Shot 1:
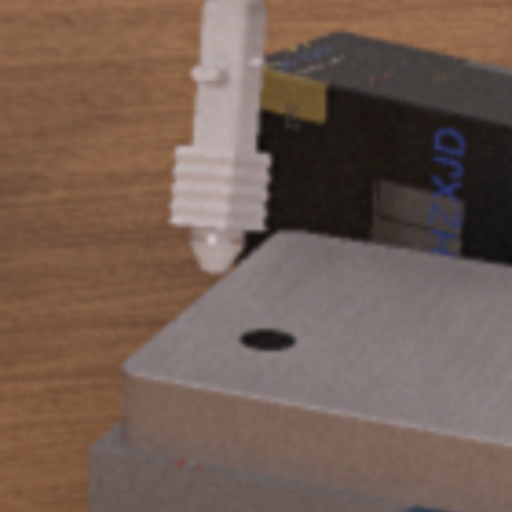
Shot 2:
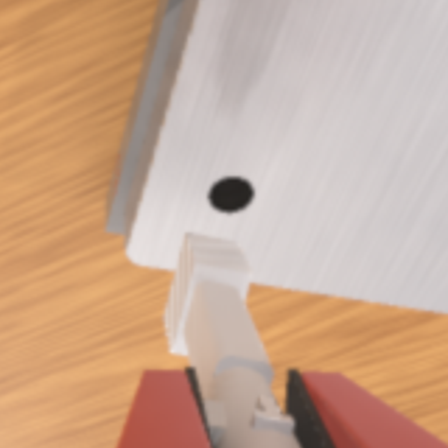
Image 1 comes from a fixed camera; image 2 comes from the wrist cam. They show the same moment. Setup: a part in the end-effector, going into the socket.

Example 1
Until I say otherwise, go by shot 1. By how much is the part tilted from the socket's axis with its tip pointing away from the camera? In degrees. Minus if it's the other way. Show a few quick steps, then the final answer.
If it were straight, the part would be seen about 69° from end-on
It's seen about 88° from end-on
Its back end leans 88 - 69 = 19° farther from the camera, so its tip points closer to the camera
So: -19
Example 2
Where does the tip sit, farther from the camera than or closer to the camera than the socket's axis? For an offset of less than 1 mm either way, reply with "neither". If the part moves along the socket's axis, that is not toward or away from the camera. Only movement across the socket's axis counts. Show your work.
Shot 1: tip at x=213, y=271, socket at x=267, y=340
Shot 2: tip at x=196, y=266, socket at x=231, y=195
Let g be the gap along the axis, d the offset away from shot 1's camera, and s the offset to the right in shot 1
s ≈ -7.2 mm
In shot 1 it looks 8.4 mm out along the axis: 0.93 g + 0.38 d = 8.4
In shot 2 it looks 9.1 mm out along the axis: 0.61 g - 0.78 d + 0.11 s = 9.1
Solving: g = 10.8 mm, d = -4.3 mm
So: closer
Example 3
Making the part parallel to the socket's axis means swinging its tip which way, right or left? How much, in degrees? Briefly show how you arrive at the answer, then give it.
Tip at x=213, y=271
30 mm back along its center line: x=233, y=34
If it were straight, that would be at x=220, y=42
The difference has a component of 12.0 px right
At about 8.05 px/mm, that's 12.0 / 8.05 = 1.5 mm
Its back end leans asin(1.5 / 30) = 3° that way, so its tip points left
So: right, 3°
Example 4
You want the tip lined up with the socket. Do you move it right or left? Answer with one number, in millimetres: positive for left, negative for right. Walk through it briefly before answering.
Tip at x=213, y=271, socket at x=267, y=340
Gap along the axis ≈ 10.8 mm
Pushed straight in, it lands at x=211, y=350
Its miss has a component of 55.6 px left
Scale that way ≈ 7.74 px/mm
Offset = 55.6 / 7.74 = 7.2 mm
So: -7.2
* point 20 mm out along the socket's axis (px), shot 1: x=273, y=194
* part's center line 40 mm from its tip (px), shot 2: x=249, y=433
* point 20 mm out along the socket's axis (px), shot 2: x=253, y=283
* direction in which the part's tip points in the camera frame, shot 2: [-0.01, -0.22, 0.97]
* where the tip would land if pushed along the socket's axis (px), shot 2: x=188, y=221
